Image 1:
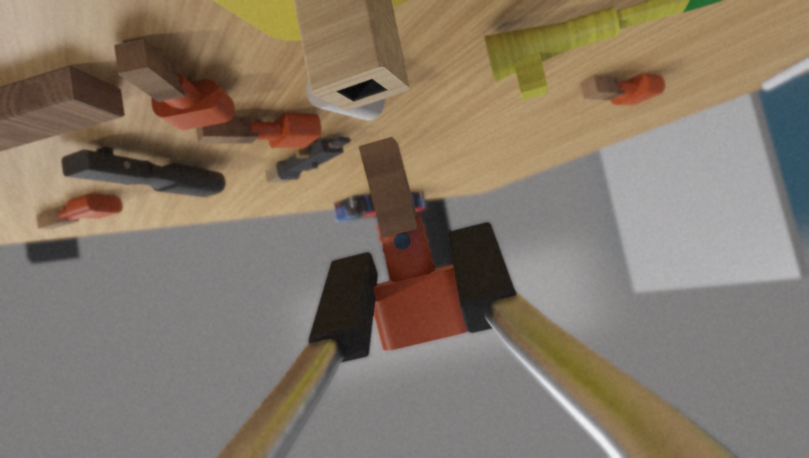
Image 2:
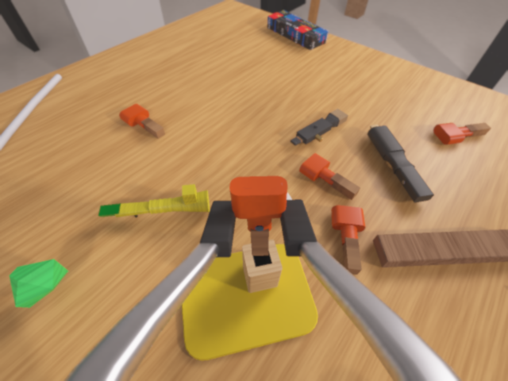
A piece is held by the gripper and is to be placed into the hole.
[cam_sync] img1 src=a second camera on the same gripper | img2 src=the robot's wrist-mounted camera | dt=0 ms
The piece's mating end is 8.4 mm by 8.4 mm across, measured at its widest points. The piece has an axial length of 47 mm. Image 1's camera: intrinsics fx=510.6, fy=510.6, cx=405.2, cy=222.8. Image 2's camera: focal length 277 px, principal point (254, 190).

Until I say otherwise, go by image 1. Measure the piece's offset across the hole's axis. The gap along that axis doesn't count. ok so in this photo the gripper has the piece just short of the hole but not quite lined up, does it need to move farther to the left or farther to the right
farther to the left
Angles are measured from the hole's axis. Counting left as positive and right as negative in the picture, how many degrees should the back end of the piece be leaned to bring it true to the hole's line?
3°
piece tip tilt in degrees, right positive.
-3
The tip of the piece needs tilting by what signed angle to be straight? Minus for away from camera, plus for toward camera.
-5°
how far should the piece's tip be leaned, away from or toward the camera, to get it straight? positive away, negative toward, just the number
+5°
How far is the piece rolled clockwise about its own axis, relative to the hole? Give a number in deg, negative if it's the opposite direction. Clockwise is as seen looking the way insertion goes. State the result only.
13
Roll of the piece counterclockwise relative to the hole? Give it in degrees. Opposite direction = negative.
-13
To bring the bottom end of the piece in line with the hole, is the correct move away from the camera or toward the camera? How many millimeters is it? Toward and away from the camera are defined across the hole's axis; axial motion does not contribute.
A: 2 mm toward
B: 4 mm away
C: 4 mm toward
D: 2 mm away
D
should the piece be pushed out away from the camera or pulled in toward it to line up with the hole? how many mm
pushed out away from the camera, 2 mm
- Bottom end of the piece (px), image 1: (378, 143)
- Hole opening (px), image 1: (362, 90)
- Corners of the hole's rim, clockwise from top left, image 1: (337, 91), (371, 79), (386, 90), (354, 100)
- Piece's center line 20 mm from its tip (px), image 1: (399, 224)
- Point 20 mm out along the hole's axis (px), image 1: (378, 169)
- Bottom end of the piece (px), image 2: (260, 248)
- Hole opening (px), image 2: (261, 257)
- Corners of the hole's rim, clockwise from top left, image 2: (252, 251), (267, 248), (271, 263), (255, 266)
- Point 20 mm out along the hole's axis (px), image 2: (263, 240)
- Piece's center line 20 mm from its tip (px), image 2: (259, 226)
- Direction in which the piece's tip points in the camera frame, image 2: [0.03, 0.67, 0.74]
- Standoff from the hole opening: 14 mm
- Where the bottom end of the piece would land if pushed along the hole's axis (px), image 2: (259, 259)
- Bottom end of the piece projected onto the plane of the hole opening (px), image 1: (367, 87)
